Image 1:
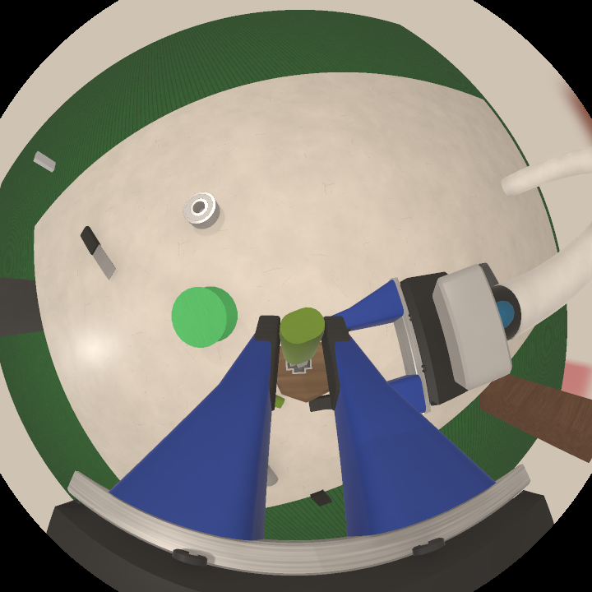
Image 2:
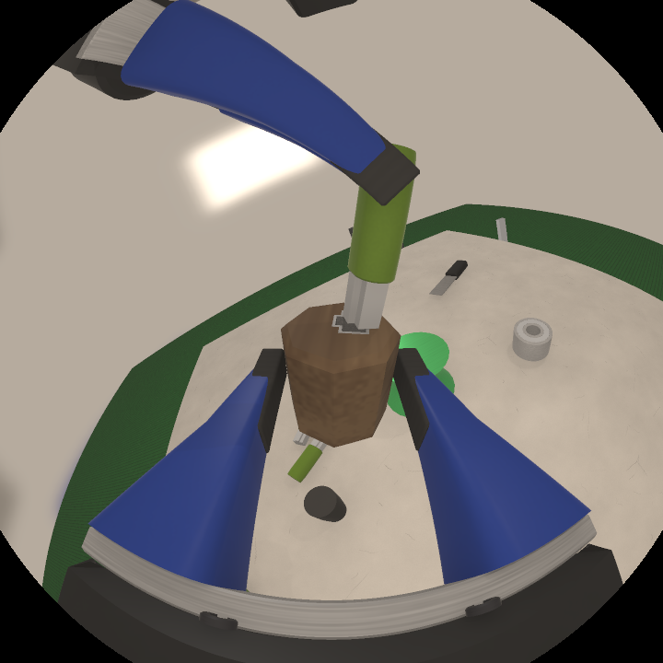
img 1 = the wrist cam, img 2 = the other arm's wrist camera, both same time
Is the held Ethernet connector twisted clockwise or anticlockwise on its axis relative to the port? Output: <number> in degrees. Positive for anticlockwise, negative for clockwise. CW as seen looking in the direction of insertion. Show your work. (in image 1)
Across its tip, its midline runs from [288, 361] to [308, 353]
Matched to the port, that would run from [287, 357] to [309, 356]
So it's rolled about 20° anticlockwise
So: 20
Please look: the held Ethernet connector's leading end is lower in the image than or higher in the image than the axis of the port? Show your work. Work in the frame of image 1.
Tip at [298, 357], port at [298, 361]
Gap along the axis ≈ 0.8 mm
Pushed straight in, it lands at [298, 357]
Its miss has a component of 4.0 px toward the top of the picture
Scale that way ≈ 1.81 px/mm
Offset = 4.0 / 1.81 = 2.2 mm
So: Higher
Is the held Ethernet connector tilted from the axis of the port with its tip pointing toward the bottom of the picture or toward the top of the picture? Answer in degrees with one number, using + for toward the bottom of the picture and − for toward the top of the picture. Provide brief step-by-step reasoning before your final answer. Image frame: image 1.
Tip at [298, 357]
50 mm back along its center line: [302, 325]
If it were straight, that would be at [306, 343]
The difference has a component of 18.1 px toward the top of the picture
At about 3.06 px/mm, that's 18.1 / 3.06 = 5.9 mm
Its back end leans asin(5.9 / 50) = 7° that way, so its tip points toward the bottom of the picture
So: 7
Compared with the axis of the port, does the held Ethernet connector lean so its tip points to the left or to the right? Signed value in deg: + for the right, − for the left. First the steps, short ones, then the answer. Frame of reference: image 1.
Tip at [298, 357]
50 mm back along its center line: [302, 325]
If it were straight, that would be at [306, 343]
The difference has a component of 3.3 px to the left
At about 3.13 px/mm, that's 3.3 / 3.13 = 1.1 mm
Its back end leans asin(1.1 / 50) = 1° that way, so its tip points to the right
So: 1
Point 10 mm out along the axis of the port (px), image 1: [299, 360]
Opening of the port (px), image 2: [354, 321]
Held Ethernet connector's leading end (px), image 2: [361, 319]
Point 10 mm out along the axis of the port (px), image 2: [355, 292]
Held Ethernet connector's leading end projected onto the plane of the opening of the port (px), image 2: [361, 321]
